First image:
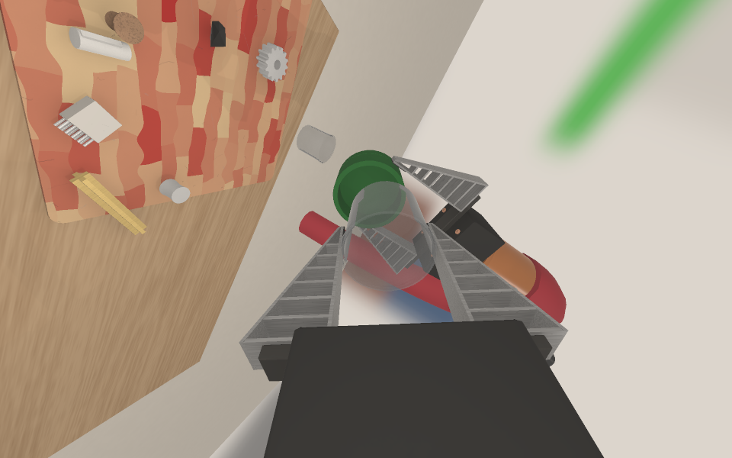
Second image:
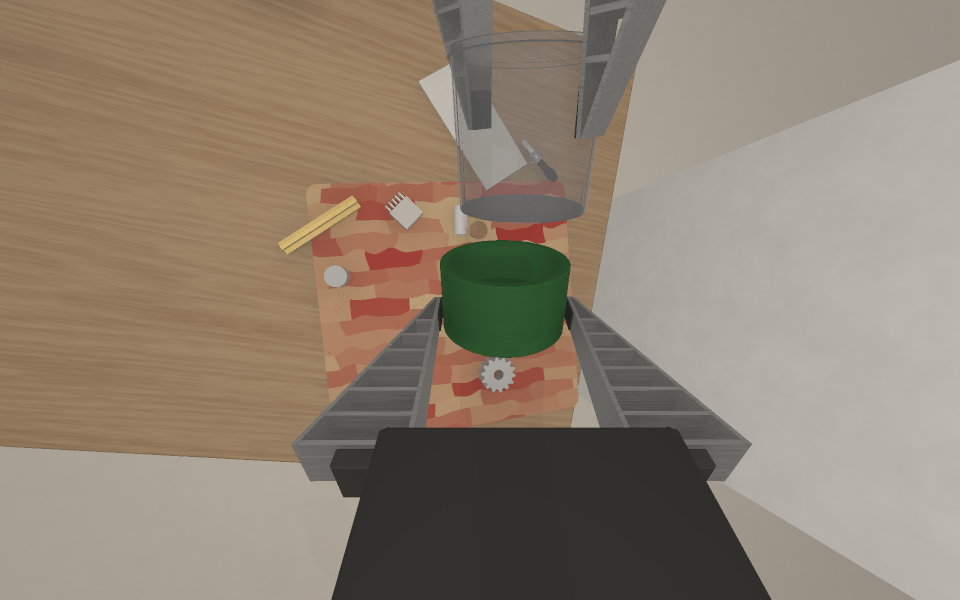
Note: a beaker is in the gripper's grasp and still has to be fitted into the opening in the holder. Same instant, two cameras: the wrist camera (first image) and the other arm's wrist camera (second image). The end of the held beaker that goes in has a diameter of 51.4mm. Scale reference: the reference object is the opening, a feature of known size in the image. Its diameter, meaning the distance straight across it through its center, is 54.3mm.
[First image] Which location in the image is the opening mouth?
(369, 197)
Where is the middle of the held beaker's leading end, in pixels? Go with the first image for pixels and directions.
(384, 213)
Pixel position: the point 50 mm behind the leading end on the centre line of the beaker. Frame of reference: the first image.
(387, 251)
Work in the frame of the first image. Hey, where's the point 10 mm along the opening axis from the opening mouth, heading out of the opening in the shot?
(369, 202)
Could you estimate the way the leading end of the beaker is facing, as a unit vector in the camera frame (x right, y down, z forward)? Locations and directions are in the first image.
[0.02, -0.51, 0.86]
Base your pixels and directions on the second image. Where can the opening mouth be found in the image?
(504, 259)
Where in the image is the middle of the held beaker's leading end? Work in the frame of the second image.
(521, 207)
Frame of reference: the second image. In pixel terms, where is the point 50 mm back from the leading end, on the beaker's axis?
(528, 62)
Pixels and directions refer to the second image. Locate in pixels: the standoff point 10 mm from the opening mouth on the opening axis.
(505, 239)
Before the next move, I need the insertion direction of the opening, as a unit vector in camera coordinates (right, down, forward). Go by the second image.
[0.00, 0.89, 0.46]
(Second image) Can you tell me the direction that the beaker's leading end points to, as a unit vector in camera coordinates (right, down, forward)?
[0.01, 0.89, 0.46]
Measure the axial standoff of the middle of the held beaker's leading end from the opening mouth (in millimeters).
26.9 mm
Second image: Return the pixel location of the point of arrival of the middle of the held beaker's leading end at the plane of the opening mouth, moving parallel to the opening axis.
(518, 267)
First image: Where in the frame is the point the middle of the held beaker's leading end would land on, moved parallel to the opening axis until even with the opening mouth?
(383, 198)
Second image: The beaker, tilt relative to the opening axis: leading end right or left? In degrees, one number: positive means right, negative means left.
0
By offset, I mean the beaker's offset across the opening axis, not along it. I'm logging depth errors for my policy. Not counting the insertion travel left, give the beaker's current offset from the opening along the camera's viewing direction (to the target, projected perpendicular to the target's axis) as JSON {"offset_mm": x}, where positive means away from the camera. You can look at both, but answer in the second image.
{"offset_mm": -9.8}
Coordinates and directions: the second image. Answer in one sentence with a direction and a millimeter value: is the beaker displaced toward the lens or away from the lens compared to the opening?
It is displaced 9.8 mm toward the lens.
